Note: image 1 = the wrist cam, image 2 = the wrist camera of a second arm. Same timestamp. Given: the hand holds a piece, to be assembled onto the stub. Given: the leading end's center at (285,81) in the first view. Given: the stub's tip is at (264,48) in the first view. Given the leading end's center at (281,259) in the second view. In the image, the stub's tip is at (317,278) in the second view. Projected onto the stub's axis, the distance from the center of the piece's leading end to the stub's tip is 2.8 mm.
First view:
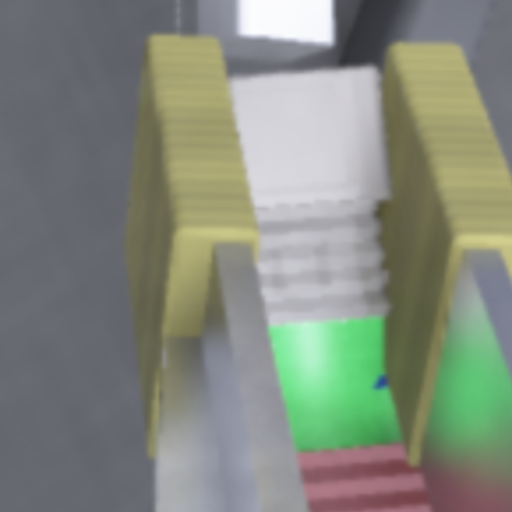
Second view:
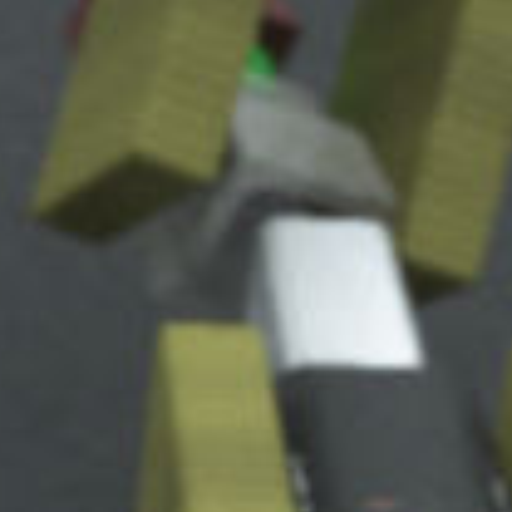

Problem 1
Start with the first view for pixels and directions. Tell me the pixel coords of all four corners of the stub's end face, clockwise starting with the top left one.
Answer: (190,53), (244,32), (340,44), (283,63)

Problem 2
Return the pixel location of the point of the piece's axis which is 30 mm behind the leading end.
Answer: (323,421)

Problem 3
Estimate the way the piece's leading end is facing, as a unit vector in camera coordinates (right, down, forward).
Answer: [-0.09, -0.98, 0.18]

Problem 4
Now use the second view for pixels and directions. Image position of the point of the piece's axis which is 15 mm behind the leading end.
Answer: (237,161)

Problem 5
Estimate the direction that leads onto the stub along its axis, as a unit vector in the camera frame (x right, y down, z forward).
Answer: [0.03, 0.53, -0.85]

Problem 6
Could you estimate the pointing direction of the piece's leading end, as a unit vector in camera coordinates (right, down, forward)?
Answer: [0.15, 0.53, -0.84]

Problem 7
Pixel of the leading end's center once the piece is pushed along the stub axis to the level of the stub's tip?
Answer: (285,279)

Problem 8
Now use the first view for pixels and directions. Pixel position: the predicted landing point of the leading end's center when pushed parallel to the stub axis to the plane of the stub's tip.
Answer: (285,51)

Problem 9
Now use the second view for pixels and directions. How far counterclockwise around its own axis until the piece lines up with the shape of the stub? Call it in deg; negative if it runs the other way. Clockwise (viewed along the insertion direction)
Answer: -20

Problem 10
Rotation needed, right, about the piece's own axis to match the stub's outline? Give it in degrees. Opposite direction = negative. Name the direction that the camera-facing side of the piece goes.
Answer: -20

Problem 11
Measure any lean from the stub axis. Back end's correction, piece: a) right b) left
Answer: a

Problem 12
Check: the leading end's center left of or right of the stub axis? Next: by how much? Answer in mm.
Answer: left, 2.2 mm

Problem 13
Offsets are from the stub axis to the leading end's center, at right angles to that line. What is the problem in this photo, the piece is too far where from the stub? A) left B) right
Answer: A

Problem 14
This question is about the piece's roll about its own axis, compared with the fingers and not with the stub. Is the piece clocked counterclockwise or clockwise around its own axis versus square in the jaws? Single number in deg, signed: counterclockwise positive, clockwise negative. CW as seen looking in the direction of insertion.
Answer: 0
